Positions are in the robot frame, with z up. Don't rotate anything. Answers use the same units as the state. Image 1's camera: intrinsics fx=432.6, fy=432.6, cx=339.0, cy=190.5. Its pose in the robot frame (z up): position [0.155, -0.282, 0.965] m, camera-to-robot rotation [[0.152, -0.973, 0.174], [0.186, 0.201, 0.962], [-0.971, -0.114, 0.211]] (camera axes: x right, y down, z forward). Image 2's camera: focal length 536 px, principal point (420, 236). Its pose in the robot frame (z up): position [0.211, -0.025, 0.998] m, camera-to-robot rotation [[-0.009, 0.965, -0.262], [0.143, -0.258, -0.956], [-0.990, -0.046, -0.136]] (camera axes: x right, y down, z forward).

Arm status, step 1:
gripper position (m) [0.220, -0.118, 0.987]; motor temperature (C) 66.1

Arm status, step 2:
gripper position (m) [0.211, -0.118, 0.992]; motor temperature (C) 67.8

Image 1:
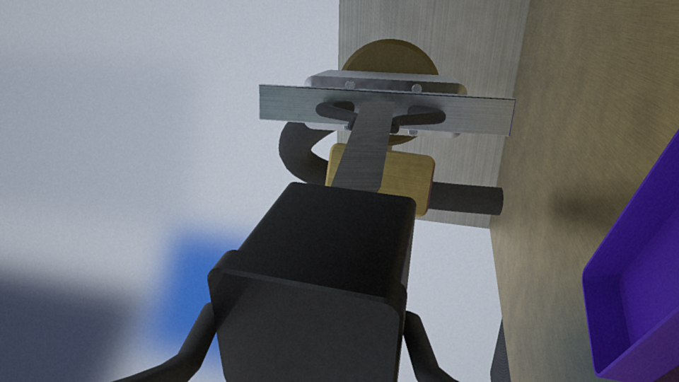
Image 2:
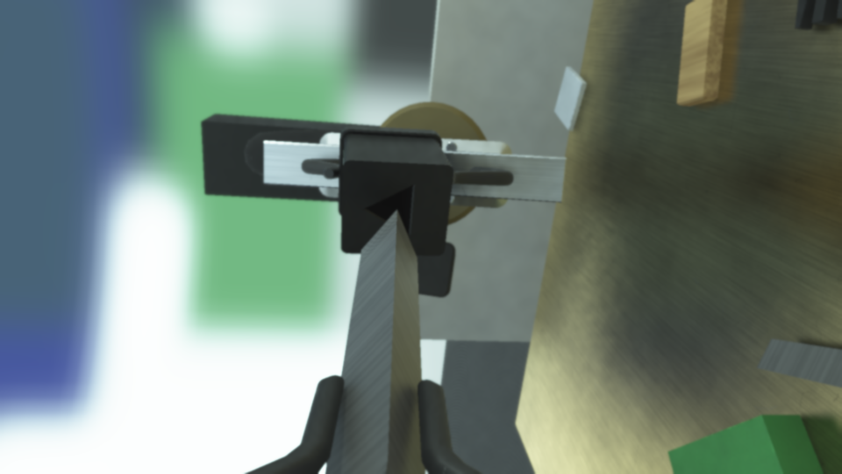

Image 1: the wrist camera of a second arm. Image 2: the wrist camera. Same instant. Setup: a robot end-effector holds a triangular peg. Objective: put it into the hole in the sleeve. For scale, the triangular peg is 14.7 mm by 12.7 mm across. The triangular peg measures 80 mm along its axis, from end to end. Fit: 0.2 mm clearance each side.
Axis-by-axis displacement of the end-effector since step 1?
[-0.009, 0.000, 0.005]

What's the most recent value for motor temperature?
67.8 C
